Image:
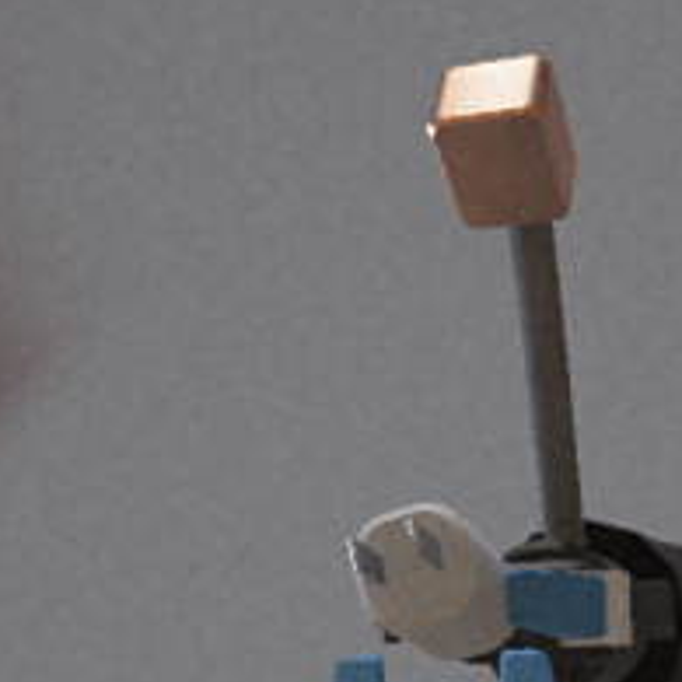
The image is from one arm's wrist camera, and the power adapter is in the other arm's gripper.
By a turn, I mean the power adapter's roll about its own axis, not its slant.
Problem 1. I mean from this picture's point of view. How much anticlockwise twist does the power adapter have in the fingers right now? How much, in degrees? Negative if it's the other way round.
+15
